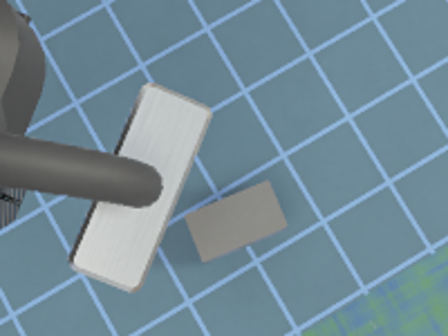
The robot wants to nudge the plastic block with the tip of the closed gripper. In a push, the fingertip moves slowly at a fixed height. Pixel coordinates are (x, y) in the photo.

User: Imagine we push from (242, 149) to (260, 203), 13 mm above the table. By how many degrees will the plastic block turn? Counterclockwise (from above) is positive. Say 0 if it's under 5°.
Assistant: -33
